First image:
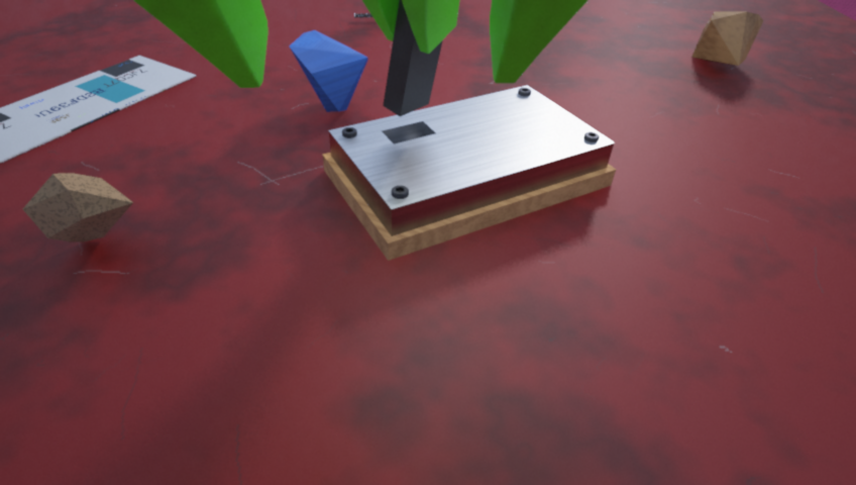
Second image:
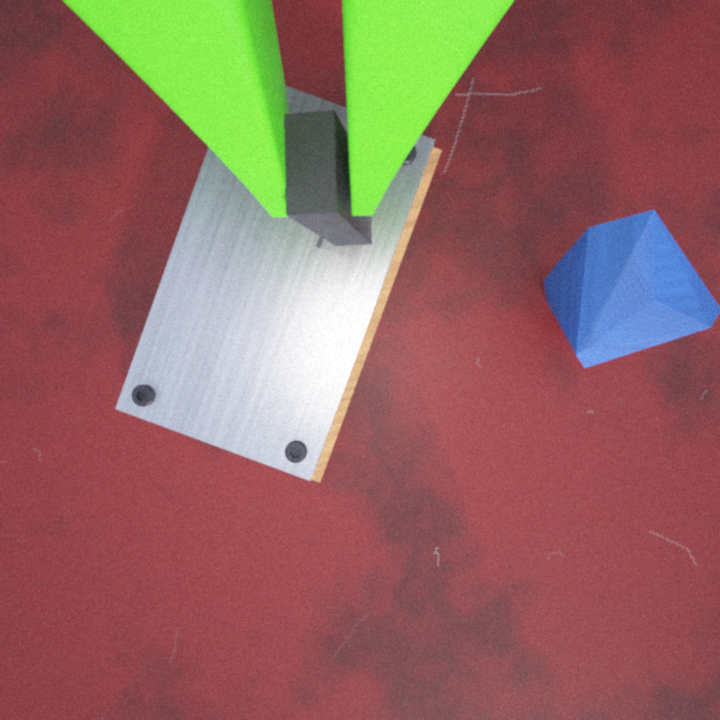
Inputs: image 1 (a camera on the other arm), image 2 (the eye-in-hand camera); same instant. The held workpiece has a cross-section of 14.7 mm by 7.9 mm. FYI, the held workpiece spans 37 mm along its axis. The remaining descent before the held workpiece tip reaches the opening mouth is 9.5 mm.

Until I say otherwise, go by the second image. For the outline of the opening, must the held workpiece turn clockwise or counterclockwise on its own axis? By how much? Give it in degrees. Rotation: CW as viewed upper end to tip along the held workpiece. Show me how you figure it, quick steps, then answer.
Across its tip, its midline runs from (335, 211) to (371, 209)
Matched to the opening, that would run from (336, 205) to (370, 216)
So it's rolled about 21° counterclockwise
So: clockwise, 21 degrees
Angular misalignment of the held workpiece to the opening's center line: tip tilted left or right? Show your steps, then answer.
Tip at (353, 210)
30 mm back along its center line: (320, 175)
If it were straight, that would be at (347, 162)
The difference has a component of 27.0 px left
At about 6.2 px/mm, that's 27.0 / 6.2 = 4.4 mm
Its upper end leans asin(4.4 / 30) = 8° that way, so its tip points right
So: right
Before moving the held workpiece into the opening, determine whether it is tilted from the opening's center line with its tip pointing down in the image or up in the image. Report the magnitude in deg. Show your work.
Tip at (353, 210)
30 mm back along its center line: (320, 175)
If it were straight, that would be at (347, 162)
The difference has a component of 12.0 px down in the image
At about 6.24 px/mm, that's 12.0 / 6.24 = 1.9 mm
Its upper end leans asin(1.9 / 30) = 4° that way, so its tip points up in the image
So: up, 4 degrees
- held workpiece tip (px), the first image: (406, 105)
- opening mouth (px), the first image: (408, 132)
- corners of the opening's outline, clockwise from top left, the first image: (381, 131), (423, 121), (436, 133), (393, 144)
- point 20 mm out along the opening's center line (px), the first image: (409, 77)
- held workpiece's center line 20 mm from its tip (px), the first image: (416, 49)
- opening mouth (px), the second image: (347, 220)
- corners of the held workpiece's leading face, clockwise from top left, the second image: (334, 177), (370, 174), (371, 244), (336, 246)
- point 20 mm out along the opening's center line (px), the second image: (343, 195)
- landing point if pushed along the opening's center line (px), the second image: (354, 221)
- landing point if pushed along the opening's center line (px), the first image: (405, 130)
